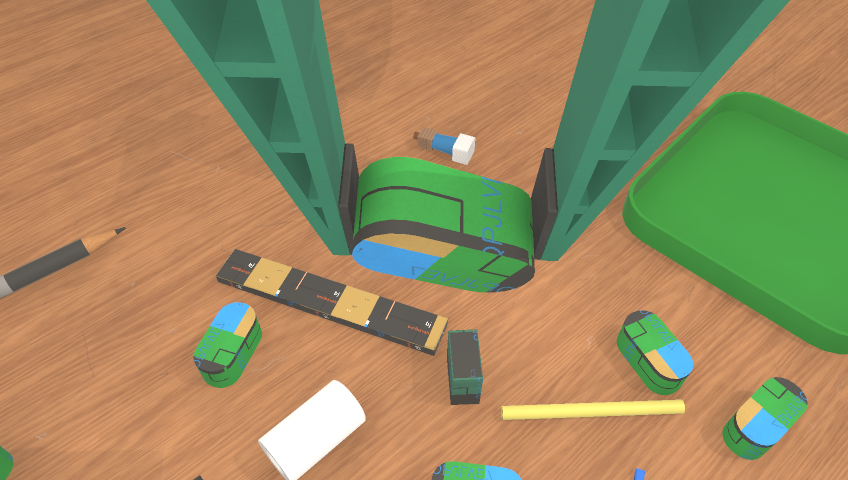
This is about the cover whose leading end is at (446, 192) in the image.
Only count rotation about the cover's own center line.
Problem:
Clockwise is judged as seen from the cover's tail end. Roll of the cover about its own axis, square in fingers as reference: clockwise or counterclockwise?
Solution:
Clockwise

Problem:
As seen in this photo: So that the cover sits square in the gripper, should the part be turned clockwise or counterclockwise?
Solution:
Counterclockwise

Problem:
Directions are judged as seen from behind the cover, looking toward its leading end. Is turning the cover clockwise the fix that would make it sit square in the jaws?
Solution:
No

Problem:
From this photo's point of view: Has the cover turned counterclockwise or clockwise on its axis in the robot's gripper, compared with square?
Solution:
Clockwise
